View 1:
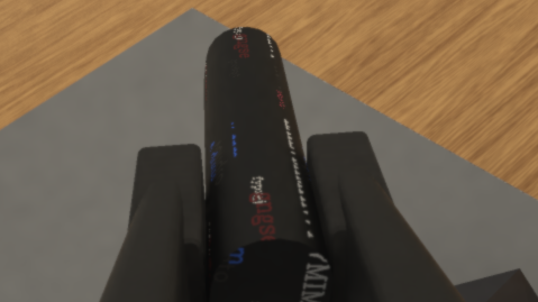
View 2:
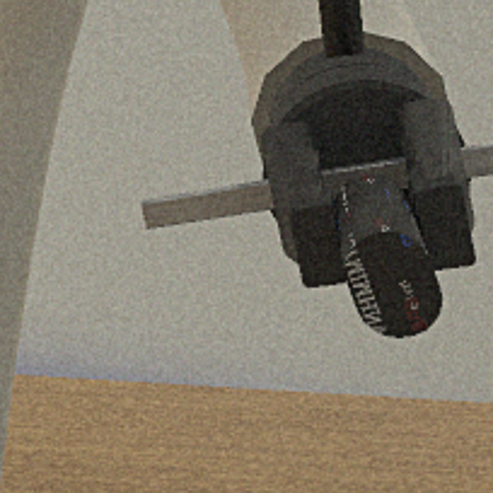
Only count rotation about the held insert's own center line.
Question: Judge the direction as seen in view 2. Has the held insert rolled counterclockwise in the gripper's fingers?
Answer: yes

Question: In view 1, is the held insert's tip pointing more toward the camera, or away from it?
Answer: away
